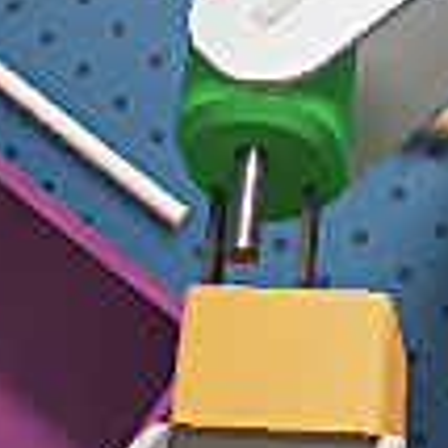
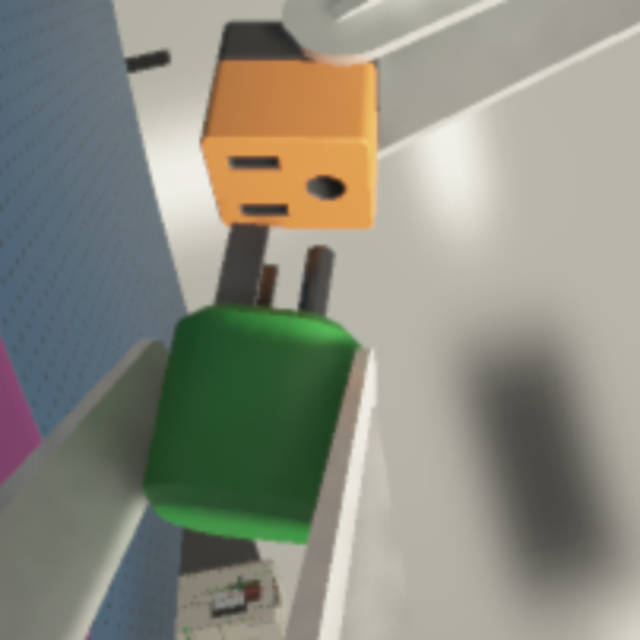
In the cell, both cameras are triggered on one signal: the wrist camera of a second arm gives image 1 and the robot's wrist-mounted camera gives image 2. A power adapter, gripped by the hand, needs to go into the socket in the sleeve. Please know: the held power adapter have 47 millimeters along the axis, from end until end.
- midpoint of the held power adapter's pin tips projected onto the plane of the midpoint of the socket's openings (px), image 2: (289, 215)
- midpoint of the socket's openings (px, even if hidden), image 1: (302, 327)
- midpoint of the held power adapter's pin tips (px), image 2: (286, 247)
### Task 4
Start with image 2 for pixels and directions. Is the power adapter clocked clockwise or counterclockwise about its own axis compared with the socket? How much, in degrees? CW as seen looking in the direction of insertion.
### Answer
0°
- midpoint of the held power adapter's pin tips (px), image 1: (249, 279)
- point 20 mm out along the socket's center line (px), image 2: (279, 295)
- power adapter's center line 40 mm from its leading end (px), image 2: (248, 482)
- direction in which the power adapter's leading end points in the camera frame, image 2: [0.05, -0.82, 0.57]
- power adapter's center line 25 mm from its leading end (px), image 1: (267, 115)
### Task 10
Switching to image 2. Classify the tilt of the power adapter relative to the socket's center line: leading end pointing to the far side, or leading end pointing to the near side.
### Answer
near side
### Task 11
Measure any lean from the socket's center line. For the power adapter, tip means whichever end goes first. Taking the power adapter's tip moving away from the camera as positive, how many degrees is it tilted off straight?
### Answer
-3°
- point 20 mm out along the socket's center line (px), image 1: (317, 182)
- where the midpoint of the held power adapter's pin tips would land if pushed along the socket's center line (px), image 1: (243, 327)
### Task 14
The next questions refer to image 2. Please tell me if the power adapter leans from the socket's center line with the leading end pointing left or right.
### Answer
right
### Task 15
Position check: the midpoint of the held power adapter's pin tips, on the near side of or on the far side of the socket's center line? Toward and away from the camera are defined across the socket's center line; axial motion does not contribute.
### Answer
far side
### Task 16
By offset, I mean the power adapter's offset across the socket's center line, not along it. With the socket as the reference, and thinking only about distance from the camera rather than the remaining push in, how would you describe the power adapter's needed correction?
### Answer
Closer to the camera
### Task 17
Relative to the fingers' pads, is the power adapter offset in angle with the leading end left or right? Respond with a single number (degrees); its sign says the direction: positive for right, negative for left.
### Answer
+3
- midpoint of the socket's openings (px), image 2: (290, 187)
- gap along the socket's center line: 6.5 mm
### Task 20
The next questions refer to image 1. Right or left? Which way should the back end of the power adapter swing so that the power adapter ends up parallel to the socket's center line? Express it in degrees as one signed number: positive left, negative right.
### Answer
-1
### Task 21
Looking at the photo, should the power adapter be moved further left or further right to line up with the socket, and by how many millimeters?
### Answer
Further right, 7.4 mm
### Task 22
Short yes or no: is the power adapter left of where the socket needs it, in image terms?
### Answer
Yes
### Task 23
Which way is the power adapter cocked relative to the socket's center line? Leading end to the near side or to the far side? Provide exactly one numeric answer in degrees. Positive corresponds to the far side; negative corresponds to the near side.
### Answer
-5
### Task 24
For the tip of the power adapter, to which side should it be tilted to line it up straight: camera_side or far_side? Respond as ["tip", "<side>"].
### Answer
["tip", "far_side"]
